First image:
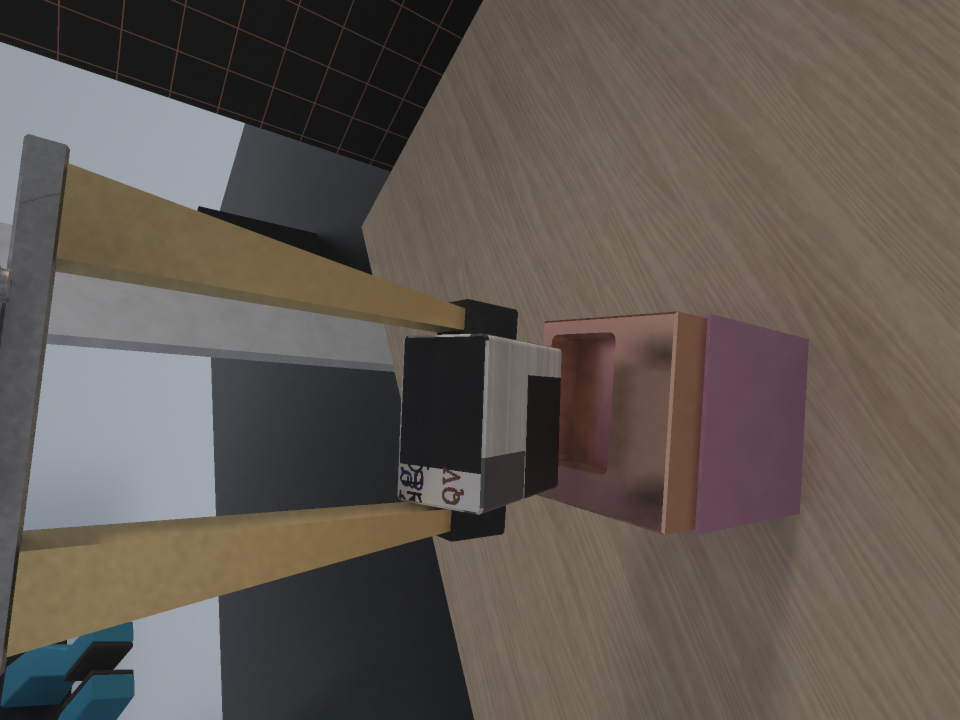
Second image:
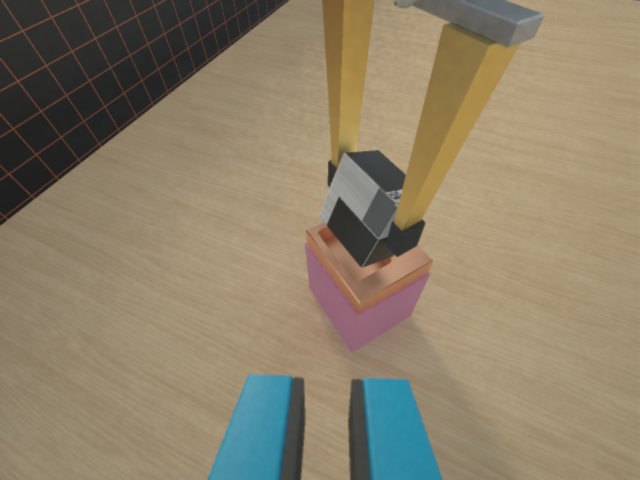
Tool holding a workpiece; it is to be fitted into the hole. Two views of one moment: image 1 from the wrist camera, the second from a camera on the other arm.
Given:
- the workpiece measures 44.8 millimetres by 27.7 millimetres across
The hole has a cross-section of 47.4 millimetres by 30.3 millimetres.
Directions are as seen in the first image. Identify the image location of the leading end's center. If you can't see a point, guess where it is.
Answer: [522, 415]

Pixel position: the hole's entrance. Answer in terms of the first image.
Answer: [577, 400]

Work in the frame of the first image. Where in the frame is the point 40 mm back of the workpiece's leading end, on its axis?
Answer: [452, 419]

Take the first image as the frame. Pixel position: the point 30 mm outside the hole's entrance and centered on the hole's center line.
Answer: [511, 396]

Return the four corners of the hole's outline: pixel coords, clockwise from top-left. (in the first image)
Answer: [552, 334], [616, 331], [606, 476], [543, 461]

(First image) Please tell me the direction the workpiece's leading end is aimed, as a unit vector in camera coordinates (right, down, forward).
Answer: [0.52, 0.05, 0.85]

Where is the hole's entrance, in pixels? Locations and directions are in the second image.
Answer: [353, 246]

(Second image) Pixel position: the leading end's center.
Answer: [355, 236]

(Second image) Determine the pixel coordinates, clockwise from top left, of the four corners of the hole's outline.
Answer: [316, 231], [352, 214], [393, 261], [355, 282]

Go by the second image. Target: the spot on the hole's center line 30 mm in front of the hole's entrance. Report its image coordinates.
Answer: [356, 217]

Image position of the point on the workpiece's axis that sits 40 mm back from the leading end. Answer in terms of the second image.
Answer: [382, 183]

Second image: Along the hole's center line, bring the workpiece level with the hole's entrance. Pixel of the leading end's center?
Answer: [353, 255]

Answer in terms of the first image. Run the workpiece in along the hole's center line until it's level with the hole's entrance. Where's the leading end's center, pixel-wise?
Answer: [567, 417]

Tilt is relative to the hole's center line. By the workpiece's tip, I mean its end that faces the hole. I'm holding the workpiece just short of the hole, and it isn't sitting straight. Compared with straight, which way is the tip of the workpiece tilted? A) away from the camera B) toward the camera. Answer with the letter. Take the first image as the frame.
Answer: A

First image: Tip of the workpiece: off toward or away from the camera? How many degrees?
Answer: Away, 21°

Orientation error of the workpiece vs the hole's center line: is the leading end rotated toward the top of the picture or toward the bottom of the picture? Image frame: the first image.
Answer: up

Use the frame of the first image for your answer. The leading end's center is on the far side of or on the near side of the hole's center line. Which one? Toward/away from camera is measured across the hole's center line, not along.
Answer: far side

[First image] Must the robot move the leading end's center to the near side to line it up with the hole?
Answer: yes

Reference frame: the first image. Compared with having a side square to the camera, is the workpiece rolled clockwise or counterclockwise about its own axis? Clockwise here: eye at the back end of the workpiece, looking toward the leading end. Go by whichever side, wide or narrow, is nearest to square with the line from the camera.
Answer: clockwise

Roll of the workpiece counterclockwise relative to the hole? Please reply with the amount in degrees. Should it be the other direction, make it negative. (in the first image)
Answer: +2

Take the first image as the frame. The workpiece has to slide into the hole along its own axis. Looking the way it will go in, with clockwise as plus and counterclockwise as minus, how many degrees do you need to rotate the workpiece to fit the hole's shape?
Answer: +2°

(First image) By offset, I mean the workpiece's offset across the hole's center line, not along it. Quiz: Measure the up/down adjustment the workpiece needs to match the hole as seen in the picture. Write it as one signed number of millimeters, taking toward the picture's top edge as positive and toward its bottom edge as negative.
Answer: +6 mm

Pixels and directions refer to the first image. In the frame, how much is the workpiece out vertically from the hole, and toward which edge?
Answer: 6 mm, toward the bottom edge

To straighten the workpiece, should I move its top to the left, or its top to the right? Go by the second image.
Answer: Top to the left

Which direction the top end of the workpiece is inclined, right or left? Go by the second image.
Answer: It is inclined to the right.
